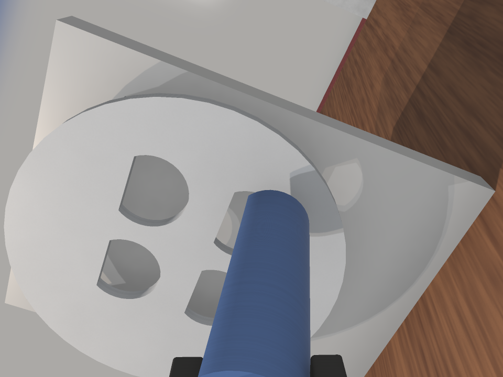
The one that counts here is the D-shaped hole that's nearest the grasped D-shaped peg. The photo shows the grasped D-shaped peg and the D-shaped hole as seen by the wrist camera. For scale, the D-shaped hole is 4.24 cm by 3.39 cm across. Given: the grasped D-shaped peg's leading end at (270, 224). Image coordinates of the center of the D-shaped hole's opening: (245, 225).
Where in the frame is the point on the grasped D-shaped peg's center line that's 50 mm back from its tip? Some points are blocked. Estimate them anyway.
(261, 282)

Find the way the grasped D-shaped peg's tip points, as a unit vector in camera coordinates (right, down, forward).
[0.11, -0.41, 0.91]

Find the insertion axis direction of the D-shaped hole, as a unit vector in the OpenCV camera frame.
[0.03, -0.44, 0.90]

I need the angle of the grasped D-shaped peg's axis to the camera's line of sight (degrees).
29°

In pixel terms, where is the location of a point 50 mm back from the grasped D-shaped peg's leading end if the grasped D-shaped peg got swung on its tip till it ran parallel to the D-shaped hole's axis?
(271, 286)

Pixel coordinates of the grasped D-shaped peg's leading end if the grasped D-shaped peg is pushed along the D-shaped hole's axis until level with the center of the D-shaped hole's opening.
(270, 214)

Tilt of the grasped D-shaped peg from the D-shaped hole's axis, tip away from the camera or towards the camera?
away

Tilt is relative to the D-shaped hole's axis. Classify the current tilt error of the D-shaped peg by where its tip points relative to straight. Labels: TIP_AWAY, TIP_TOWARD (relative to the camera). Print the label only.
TIP_AWAY

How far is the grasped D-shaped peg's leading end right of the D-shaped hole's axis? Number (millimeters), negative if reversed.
13.4

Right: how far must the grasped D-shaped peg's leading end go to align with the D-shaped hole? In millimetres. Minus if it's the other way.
-13.4

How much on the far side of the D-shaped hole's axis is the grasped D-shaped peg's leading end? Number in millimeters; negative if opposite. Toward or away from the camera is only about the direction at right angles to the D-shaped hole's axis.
-7.8

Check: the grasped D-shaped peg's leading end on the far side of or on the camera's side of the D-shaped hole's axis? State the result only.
camera's side

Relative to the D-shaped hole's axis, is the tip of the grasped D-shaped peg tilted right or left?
right

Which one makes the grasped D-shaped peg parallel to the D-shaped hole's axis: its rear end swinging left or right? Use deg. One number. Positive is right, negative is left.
5

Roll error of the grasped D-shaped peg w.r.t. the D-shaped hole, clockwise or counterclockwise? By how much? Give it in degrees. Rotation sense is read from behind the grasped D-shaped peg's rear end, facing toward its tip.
counterclockwise, 22°
